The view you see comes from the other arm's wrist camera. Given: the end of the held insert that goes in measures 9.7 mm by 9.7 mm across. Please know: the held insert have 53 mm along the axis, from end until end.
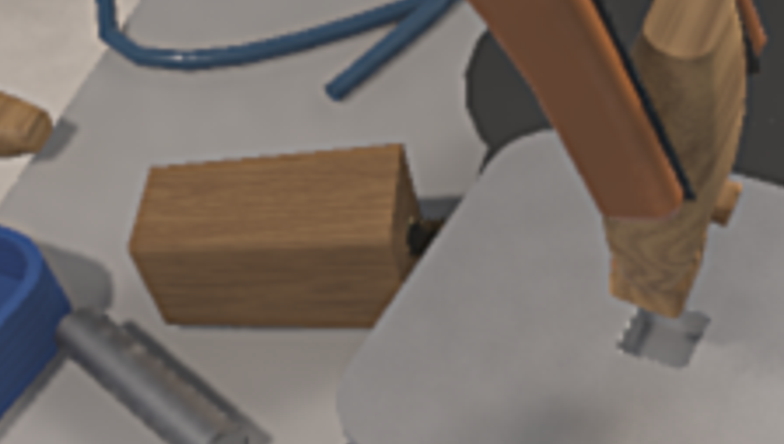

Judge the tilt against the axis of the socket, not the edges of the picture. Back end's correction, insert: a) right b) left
b
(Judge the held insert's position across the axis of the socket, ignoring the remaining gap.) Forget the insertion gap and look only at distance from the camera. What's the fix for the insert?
Move it away from the camera.
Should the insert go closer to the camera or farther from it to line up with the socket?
Farther
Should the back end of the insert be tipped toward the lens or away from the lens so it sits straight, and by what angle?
Away from the lens, 14°
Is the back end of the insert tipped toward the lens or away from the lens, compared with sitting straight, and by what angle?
Toward the lens, 14°
